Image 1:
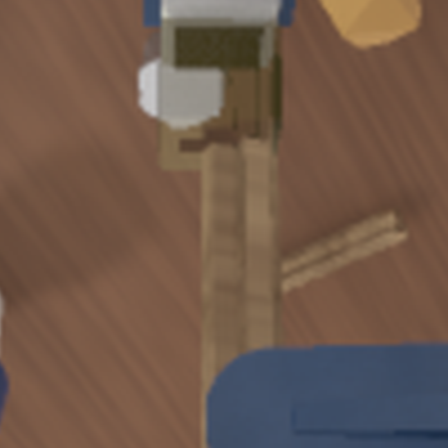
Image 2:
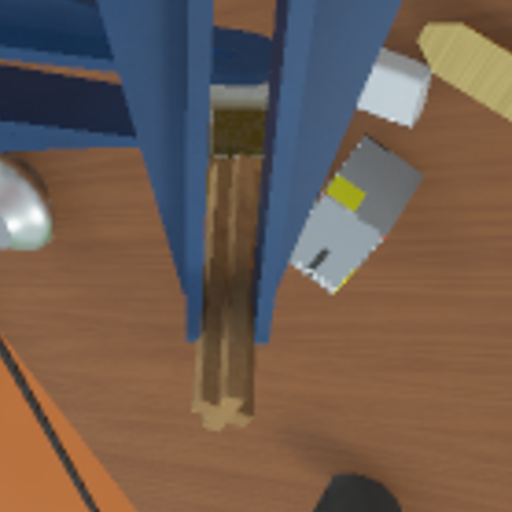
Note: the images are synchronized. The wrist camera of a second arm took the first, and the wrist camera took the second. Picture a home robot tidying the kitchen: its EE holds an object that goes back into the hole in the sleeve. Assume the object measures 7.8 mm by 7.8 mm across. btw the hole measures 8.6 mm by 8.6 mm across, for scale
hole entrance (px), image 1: (218, 145)
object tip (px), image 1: (239, 153)
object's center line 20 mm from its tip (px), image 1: (242, 327)
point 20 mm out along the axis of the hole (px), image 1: (220, 320)
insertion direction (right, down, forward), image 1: [0.02, -0.91, 0.40]
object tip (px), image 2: (236, 173)
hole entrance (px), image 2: (241, 178)
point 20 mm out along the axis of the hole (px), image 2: (242, 262)
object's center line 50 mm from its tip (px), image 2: (222, 412)
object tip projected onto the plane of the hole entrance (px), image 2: (236, 167)
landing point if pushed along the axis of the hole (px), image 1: (239, 141)
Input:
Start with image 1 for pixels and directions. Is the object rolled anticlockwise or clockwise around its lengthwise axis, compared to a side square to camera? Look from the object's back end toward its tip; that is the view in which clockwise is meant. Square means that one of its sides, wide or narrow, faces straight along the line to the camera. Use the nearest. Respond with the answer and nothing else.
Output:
clockwise
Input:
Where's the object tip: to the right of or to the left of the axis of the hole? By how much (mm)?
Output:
right, 2.3 mm
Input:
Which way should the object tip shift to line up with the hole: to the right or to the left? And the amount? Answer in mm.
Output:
left, 2.3 mm
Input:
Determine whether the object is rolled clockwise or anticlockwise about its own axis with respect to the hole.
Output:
clockwise
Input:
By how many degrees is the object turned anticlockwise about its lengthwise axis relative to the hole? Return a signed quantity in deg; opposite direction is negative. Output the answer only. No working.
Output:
-24
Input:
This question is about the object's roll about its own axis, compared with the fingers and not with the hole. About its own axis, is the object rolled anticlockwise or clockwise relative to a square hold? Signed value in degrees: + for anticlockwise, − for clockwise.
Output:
-24
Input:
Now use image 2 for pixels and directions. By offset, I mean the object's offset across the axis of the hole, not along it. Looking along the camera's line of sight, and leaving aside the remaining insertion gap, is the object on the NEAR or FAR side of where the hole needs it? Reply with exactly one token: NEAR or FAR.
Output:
NEAR
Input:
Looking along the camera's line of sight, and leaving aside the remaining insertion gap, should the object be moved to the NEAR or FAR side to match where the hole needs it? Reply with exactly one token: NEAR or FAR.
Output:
FAR
